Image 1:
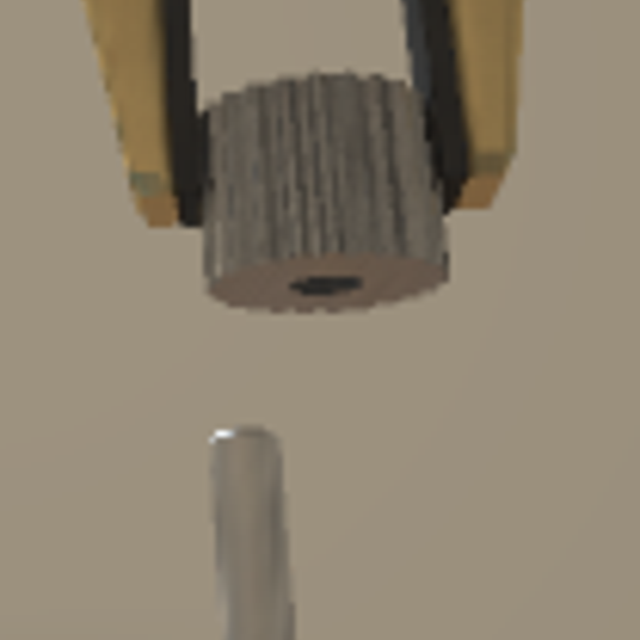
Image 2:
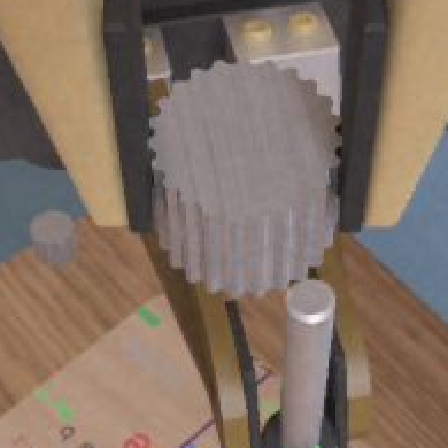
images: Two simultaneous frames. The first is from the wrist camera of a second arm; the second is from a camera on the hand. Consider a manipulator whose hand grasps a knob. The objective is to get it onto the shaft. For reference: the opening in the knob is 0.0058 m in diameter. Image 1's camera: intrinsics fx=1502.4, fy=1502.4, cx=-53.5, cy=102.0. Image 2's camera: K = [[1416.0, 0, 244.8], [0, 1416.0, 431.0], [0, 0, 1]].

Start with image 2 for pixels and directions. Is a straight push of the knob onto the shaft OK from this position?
No. Move the knob 7 mm right and 3 mm closer to the camera. Then slide it straight on.
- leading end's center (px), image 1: (326, 285)
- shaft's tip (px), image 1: (243, 433)
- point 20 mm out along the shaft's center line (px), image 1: (225, 188)
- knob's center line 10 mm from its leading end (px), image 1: (314, 163)
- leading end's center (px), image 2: (245, 219)
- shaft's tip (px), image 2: (310, 297)
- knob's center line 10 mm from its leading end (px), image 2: (245, 162)
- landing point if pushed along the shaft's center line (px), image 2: (245, 272)
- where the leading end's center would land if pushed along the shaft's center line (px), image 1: (339, 423)
